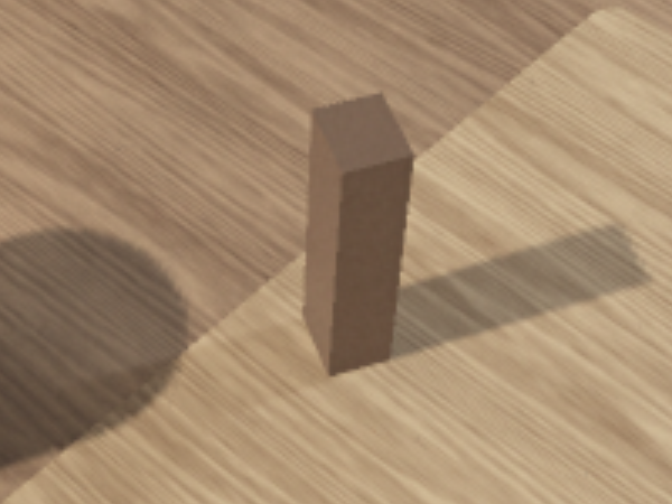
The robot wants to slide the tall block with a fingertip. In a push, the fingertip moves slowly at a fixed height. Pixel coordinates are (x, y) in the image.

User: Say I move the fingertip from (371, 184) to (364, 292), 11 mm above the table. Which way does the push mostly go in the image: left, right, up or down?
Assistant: down

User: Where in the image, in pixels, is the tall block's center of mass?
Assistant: (353, 243)

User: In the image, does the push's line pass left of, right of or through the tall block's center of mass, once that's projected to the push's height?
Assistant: Right of it

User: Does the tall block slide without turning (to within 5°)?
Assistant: No
